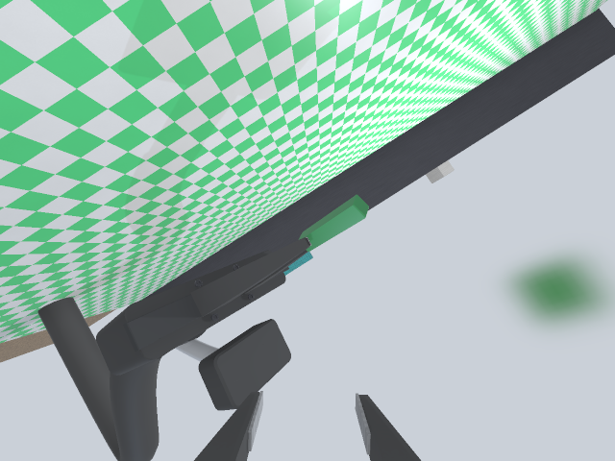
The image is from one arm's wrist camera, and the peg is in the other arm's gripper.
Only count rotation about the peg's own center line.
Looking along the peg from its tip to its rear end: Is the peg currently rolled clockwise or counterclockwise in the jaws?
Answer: Counterclockwise

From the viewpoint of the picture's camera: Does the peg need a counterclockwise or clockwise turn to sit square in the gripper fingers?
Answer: Clockwise
